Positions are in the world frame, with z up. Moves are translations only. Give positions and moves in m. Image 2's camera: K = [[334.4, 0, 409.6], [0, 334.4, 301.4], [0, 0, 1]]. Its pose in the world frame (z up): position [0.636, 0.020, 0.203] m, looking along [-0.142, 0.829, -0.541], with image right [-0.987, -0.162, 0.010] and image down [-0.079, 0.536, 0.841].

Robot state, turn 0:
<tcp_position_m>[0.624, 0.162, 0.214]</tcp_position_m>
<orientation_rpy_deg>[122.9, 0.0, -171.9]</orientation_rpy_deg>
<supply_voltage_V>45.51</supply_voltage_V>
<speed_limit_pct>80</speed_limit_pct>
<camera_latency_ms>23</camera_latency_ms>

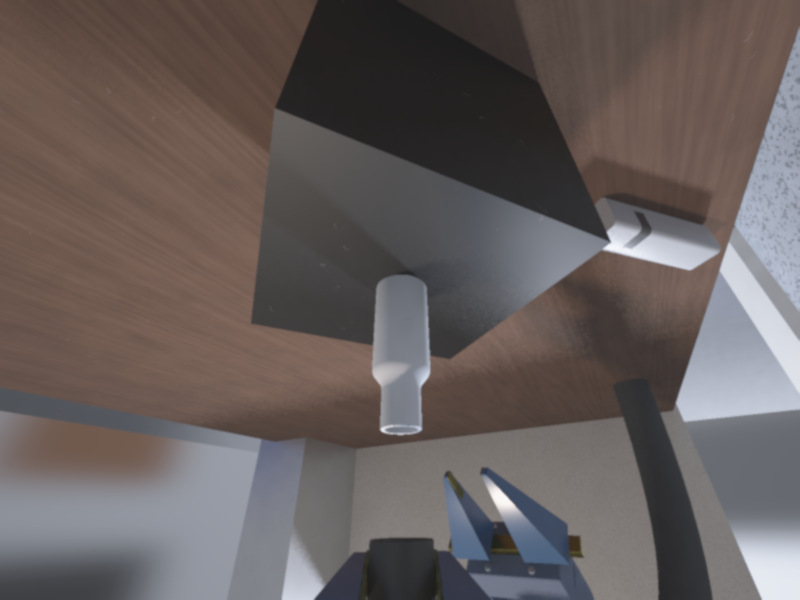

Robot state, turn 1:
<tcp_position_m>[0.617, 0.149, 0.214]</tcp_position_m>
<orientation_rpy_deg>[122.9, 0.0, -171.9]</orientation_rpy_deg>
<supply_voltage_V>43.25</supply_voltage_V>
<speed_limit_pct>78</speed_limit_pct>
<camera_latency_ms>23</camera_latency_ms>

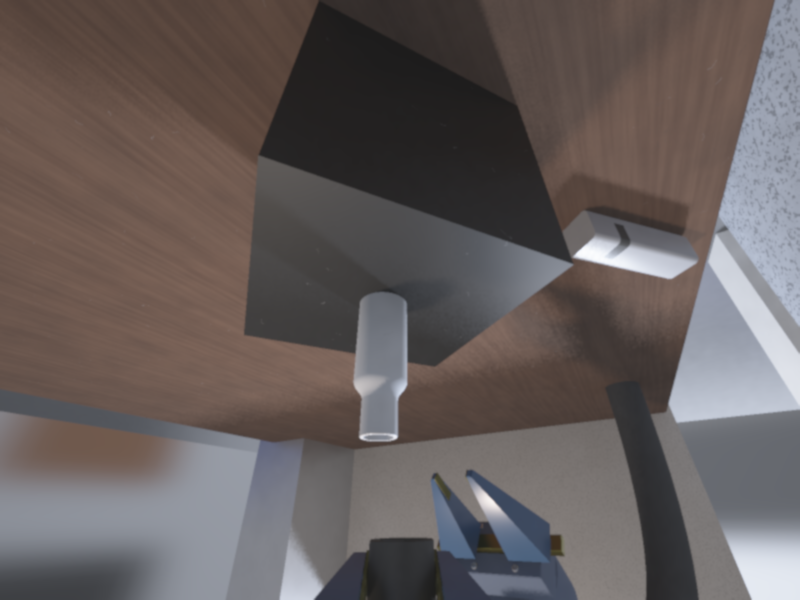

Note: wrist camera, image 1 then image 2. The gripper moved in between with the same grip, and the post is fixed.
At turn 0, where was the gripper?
[0.624, 0.162, 0.214]
